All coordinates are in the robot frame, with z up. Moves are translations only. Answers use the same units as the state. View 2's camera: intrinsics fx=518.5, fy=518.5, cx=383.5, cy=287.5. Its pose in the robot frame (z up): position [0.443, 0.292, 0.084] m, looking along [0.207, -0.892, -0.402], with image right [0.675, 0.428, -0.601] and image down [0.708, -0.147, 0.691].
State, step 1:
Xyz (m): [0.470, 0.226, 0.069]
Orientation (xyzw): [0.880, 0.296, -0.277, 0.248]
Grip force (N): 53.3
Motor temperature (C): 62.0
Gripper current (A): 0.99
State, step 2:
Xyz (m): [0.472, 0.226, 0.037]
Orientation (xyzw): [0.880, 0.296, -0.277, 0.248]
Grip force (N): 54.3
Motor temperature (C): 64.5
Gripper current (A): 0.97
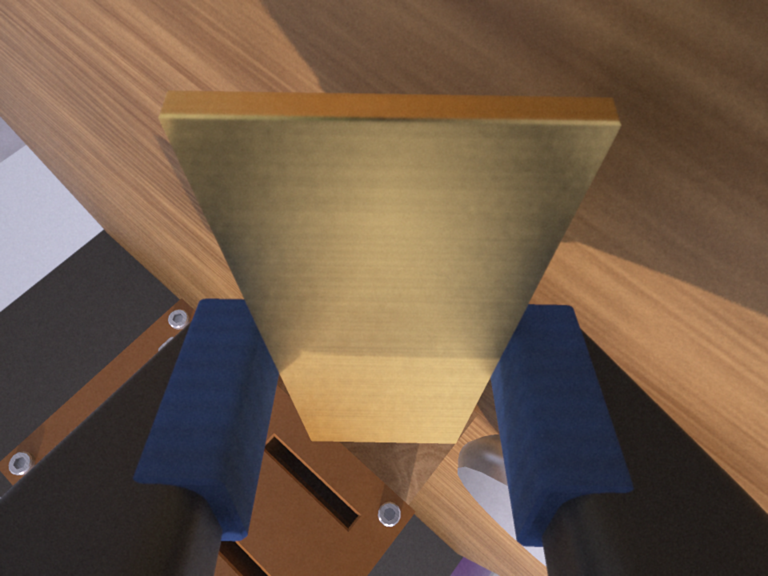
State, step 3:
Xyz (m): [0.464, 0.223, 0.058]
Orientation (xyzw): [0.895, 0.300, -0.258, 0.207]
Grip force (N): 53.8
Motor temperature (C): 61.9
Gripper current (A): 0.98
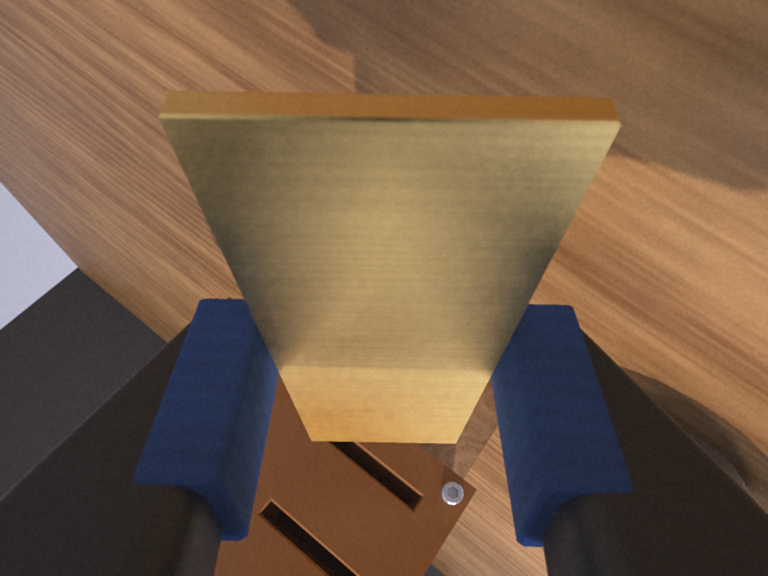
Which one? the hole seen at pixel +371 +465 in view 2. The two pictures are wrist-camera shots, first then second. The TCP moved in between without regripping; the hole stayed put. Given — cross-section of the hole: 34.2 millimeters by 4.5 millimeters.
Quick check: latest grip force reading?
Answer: 53.8 N
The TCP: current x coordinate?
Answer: 0.464 m
